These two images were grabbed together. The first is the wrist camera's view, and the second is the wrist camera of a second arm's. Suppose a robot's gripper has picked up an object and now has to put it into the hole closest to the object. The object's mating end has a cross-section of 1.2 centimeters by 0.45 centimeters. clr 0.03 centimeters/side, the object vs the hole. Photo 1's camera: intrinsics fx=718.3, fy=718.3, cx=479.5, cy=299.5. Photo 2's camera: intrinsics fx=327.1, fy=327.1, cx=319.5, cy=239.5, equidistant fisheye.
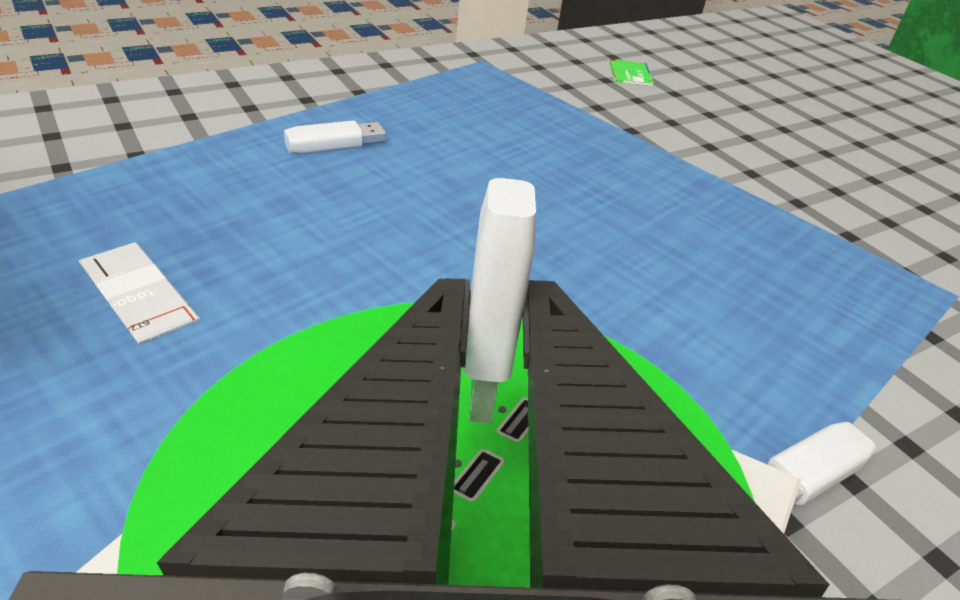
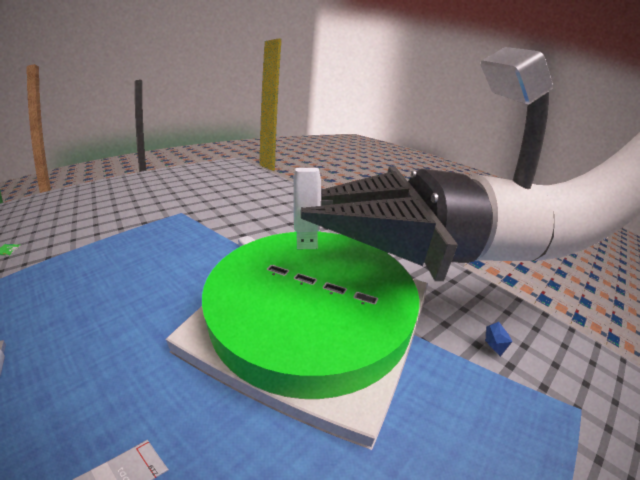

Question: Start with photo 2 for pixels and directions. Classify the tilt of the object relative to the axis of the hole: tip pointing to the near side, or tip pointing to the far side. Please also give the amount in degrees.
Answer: near side, 5 degrees

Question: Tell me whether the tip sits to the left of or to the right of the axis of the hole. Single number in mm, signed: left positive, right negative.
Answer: -0.7

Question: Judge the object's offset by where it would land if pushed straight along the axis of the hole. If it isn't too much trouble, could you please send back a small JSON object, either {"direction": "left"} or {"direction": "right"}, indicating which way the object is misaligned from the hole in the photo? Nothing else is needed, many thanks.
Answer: {"direction": "right"}

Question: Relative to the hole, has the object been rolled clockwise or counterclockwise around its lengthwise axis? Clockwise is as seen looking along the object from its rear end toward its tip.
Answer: counterclockwise

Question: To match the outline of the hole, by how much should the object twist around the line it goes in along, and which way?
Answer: Clockwise, 30°.

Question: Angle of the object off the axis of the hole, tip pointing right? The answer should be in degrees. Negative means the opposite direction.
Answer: 1
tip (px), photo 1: (480, 401)
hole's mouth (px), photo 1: (477, 474)
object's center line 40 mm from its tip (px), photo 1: (506, 230)
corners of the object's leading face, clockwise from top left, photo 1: (471, 380), (492, 382), (491, 424), (468, 422)
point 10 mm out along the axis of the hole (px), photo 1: (478, 443)
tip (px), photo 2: (306, 247)
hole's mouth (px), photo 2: (305, 279)
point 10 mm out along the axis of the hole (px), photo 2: (305, 265)
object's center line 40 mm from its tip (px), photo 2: (307, 181)
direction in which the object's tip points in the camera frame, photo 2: [-0.02, 0.89, 0.45]
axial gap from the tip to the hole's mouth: 23.1 mm
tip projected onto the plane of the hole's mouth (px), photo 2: (306, 278)
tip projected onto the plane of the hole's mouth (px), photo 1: (478, 476)

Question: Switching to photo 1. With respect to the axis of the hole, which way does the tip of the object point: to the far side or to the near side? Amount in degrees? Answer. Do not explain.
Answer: 0 degrees

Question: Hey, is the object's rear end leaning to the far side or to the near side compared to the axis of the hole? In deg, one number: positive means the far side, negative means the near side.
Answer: 0

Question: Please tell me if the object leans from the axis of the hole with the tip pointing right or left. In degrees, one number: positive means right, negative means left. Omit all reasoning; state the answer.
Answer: -5

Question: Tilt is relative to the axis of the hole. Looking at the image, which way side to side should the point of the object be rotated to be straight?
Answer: Right
